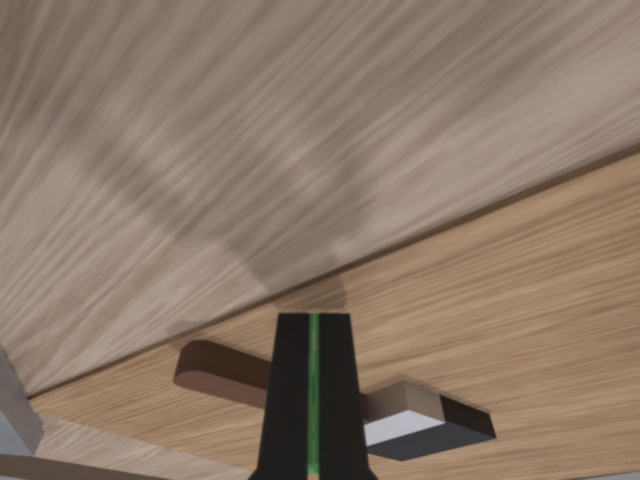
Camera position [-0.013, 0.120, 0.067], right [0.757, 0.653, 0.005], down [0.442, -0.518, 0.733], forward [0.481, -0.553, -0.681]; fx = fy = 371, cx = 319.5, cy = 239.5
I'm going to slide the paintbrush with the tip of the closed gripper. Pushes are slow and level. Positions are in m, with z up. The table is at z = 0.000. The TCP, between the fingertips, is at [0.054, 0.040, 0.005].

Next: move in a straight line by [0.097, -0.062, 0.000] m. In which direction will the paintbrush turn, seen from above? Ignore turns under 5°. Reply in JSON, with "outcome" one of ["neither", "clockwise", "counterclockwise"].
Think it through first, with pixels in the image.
The push goes from [314, 321] to [377, 427].
In the image, it goes mostly down.
The center of mass is at [368, 417].
The push's line passes through the center of mass.
Pushing down, through the center of mass, slides it with almost no turn.
Answer: {"outcome": "neither"}
